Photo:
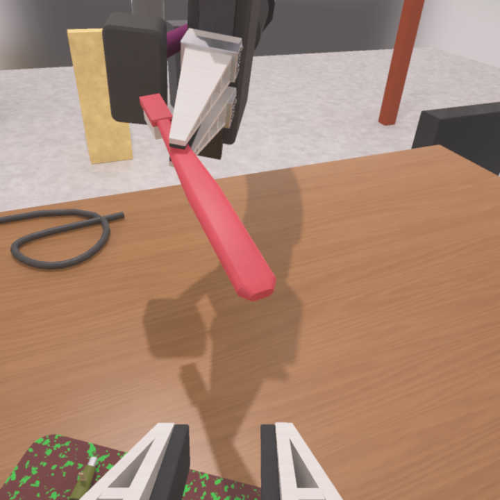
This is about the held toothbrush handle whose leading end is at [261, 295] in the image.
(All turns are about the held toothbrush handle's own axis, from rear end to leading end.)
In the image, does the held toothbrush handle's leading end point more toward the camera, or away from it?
toward
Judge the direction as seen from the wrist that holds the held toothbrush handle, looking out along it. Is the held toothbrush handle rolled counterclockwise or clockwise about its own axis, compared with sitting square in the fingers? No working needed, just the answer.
clockwise
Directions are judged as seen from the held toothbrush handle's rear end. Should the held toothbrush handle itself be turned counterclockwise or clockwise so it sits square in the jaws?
counterclockwise
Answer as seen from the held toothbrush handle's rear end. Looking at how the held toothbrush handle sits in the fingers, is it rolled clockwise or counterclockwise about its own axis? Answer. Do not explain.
clockwise
